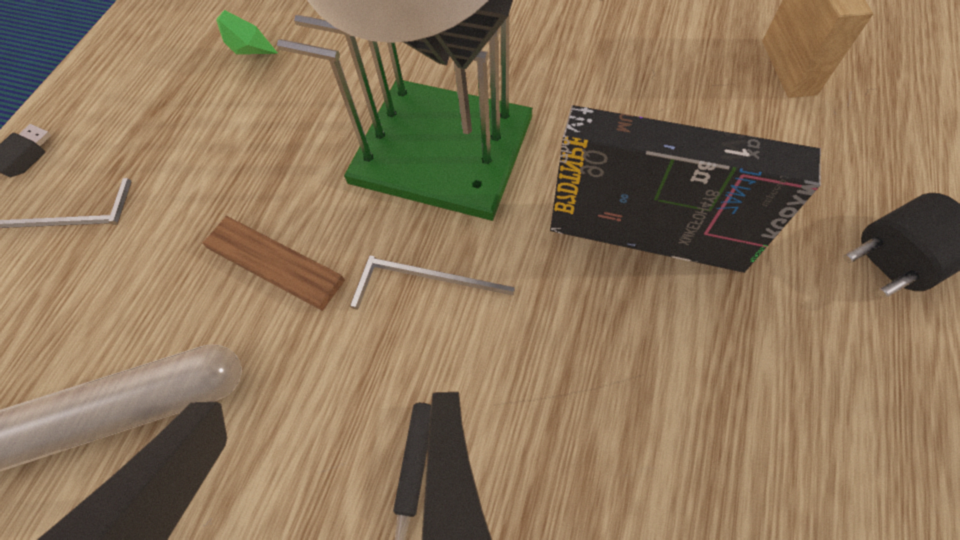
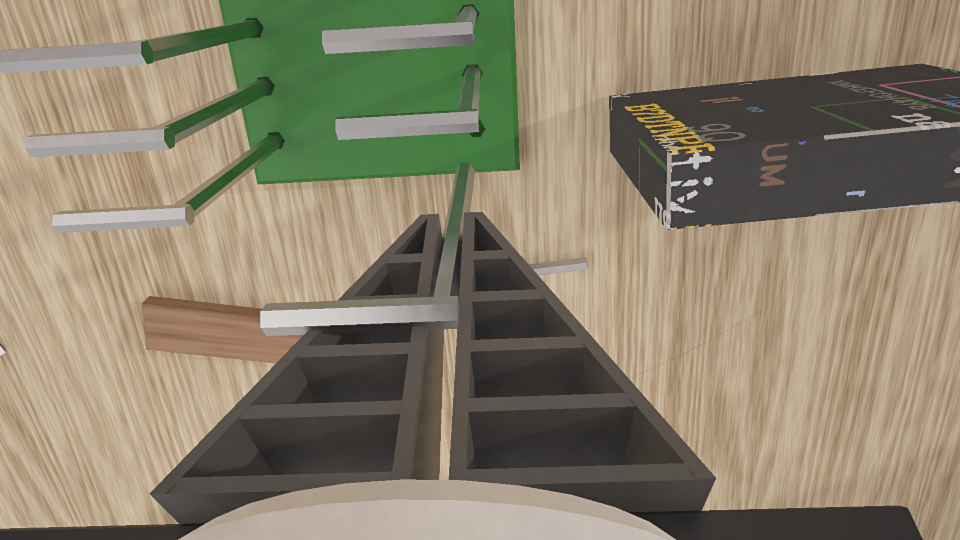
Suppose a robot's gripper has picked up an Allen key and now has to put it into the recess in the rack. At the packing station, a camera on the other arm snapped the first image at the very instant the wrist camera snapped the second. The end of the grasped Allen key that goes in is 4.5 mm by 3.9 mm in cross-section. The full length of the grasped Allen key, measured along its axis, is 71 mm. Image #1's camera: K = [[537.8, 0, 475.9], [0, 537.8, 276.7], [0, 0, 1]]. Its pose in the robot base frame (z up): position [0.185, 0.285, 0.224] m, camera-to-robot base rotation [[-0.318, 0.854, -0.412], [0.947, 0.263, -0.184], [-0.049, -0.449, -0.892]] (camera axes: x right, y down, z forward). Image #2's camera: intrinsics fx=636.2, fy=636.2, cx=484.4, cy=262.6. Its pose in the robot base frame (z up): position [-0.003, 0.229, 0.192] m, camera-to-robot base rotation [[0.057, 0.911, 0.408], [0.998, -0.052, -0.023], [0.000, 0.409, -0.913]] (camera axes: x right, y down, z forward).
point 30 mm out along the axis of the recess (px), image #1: (473, 142)
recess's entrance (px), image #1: (476, 183)
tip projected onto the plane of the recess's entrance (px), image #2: (469, 134)
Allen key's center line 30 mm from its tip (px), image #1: (460, 75)
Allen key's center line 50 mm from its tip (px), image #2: (451, 256)
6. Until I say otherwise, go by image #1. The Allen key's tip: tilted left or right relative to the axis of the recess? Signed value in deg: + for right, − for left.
+1
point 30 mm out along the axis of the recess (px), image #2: (474, 155)
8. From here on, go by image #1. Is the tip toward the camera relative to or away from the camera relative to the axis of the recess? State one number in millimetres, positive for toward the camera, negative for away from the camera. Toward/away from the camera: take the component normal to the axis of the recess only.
+0.4
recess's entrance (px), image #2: (475, 129)
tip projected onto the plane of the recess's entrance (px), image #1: (472, 184)
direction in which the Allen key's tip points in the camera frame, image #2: [0.02, -0.41, 0.91]
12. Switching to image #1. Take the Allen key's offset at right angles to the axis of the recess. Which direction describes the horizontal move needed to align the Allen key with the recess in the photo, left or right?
Right
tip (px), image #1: (467, 130)
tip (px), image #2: (465, 170)
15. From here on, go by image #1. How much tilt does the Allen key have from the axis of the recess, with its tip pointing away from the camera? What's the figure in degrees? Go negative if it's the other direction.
0
